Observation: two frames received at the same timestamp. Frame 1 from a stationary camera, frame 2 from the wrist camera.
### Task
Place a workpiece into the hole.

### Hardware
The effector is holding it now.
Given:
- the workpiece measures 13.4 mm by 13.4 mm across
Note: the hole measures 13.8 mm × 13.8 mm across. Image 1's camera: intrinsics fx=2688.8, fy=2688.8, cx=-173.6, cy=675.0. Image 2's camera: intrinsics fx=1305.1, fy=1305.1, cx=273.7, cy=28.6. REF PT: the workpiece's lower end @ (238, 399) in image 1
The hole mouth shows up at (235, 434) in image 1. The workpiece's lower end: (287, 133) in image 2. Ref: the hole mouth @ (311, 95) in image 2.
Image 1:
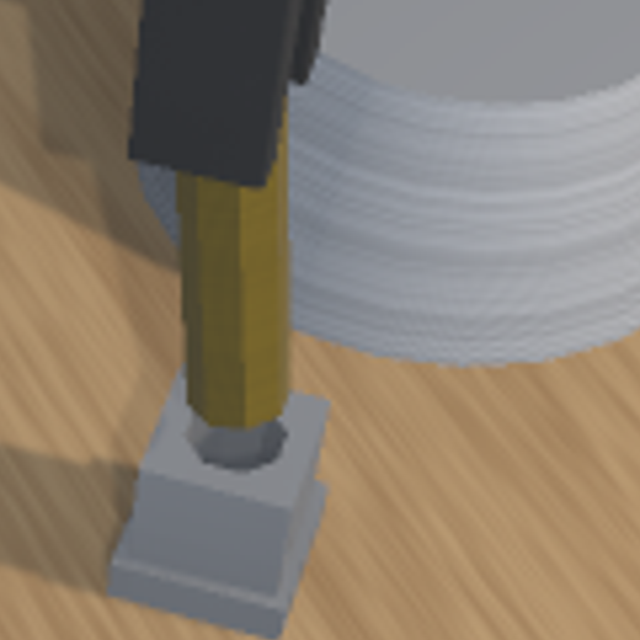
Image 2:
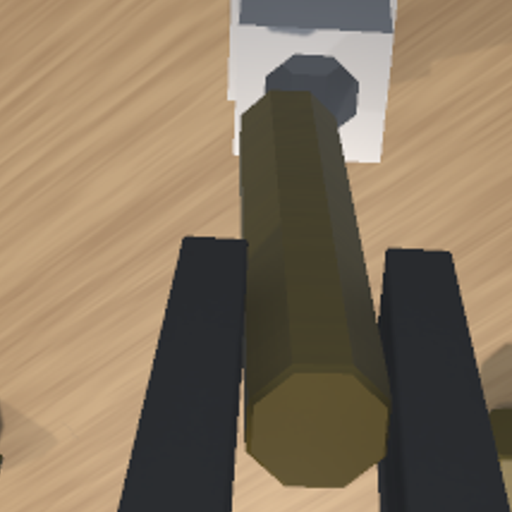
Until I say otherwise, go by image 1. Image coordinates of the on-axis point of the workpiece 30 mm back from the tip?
(233, 225)
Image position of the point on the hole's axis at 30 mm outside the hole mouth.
(260, 281)
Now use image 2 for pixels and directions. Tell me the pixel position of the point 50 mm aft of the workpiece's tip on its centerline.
(307, 325)
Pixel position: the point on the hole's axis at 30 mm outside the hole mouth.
(309, 215)
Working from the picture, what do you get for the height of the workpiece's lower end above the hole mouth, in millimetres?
11 mm
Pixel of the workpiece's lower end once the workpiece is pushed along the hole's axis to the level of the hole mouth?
(288, 95)
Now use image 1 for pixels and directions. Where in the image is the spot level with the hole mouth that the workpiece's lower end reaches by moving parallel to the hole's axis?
(230, 450)
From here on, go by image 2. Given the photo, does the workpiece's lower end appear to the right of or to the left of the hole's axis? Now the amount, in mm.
Left, 3 mm
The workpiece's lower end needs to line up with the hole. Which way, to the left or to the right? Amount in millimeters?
Right, 3 mm
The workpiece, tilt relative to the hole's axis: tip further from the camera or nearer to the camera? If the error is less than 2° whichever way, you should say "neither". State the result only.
Further
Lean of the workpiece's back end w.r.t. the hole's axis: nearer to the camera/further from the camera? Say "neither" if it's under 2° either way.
Nearer
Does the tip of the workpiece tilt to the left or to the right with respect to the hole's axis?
Left
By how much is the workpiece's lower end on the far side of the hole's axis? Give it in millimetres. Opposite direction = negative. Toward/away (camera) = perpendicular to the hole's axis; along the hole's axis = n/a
0
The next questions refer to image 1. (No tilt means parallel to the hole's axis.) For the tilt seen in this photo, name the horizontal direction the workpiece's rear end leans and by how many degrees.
Left, 8°
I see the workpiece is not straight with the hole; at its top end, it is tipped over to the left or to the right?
It is tipped to the left.
